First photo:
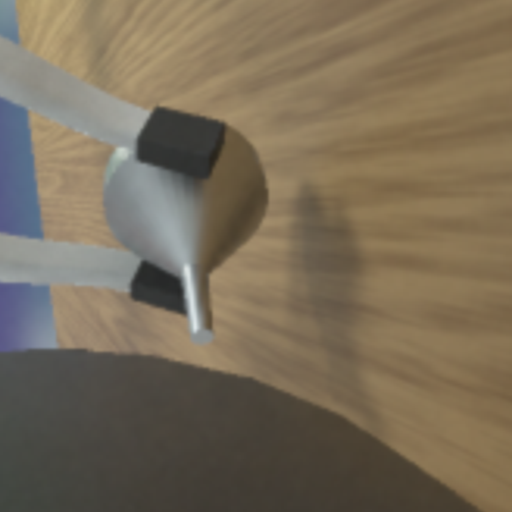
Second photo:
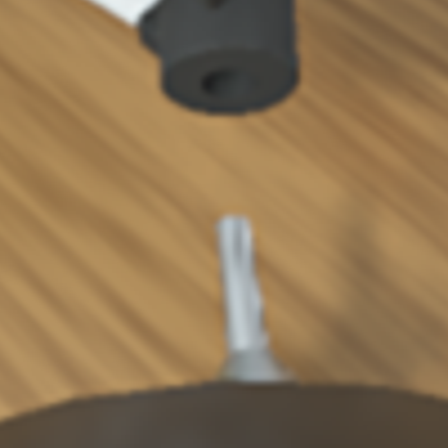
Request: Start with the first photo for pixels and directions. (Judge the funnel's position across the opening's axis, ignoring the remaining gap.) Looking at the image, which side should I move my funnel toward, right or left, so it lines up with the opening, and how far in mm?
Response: Left, 32.3 mm
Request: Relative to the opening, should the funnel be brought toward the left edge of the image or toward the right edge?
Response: It should be brought toward the left edge.
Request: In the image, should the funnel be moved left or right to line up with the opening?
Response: Left
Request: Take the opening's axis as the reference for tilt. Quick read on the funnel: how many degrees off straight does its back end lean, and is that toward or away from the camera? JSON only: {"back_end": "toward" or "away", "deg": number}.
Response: {"back_end": "away", "deg": 5}
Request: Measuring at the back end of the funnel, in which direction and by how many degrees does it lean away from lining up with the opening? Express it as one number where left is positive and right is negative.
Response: -2°
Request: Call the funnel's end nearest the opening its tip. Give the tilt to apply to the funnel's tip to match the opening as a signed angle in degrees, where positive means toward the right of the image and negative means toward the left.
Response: +2°
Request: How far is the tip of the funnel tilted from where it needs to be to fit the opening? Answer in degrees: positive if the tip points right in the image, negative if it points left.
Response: -2°
